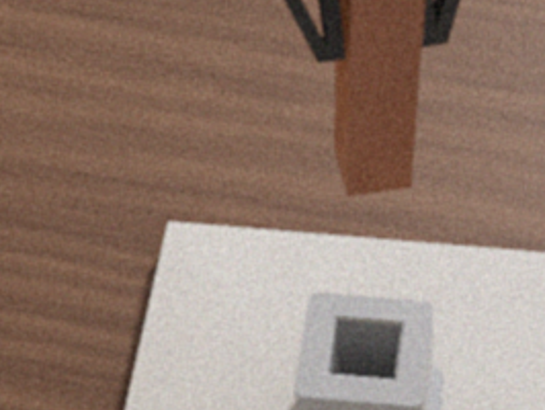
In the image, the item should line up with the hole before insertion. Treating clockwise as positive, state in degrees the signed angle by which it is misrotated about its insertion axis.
-17.8°
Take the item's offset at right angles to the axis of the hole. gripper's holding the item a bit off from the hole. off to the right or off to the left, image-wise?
to the right
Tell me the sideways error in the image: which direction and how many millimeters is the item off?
Right, 2.0 mm
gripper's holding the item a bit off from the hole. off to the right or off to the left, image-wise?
to the right
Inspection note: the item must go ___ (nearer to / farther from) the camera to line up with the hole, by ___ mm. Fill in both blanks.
Nearer to, 4.4 mm
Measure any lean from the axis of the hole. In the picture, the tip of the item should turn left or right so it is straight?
right
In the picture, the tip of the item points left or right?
left
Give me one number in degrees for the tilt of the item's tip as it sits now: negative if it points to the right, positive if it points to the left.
+2.7°
